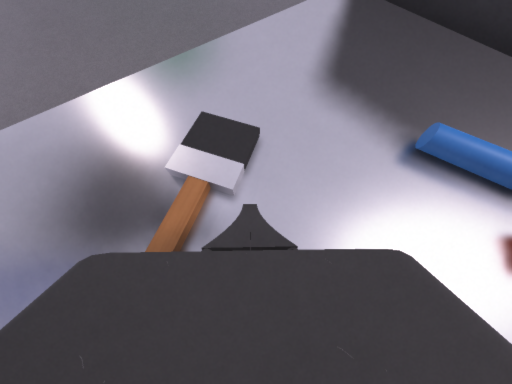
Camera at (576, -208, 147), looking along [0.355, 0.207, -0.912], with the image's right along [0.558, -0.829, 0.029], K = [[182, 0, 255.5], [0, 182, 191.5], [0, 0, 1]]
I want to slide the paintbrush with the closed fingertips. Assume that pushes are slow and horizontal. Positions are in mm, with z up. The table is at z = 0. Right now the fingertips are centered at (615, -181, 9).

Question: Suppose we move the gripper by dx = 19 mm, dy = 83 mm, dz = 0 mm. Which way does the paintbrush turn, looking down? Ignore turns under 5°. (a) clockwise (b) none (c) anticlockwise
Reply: c

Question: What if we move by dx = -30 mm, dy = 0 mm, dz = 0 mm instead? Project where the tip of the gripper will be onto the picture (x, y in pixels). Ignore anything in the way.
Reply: (226, 240)

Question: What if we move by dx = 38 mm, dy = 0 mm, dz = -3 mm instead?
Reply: (274, 176)

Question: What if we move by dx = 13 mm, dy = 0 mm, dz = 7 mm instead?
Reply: (259, 192)

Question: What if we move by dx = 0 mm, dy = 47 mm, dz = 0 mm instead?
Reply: (204, 179)

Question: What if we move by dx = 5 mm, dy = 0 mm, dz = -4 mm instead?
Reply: (253, 205)

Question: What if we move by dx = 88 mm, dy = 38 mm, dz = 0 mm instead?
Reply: (267, 120)
